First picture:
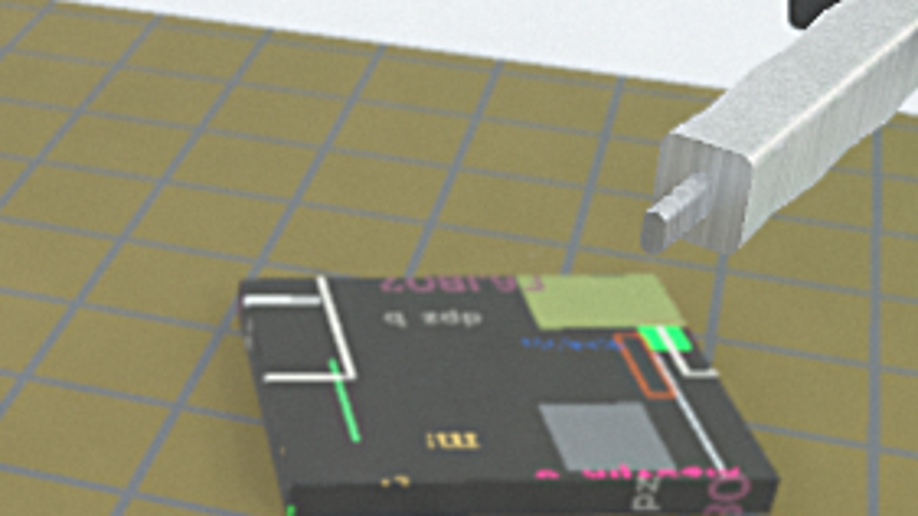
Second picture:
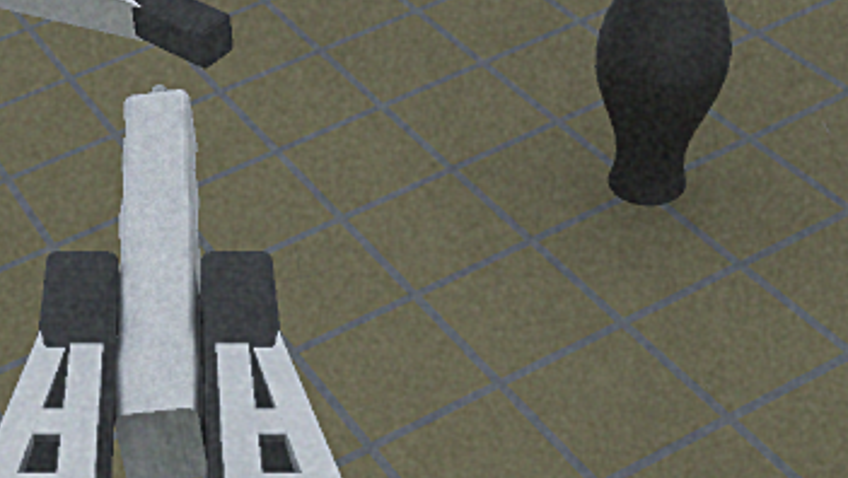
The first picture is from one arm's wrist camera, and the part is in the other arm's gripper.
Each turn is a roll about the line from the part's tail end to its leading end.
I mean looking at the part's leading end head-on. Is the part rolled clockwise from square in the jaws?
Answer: Yes

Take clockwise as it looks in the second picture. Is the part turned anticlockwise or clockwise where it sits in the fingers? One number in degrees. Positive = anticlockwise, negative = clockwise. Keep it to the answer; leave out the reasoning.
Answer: +8
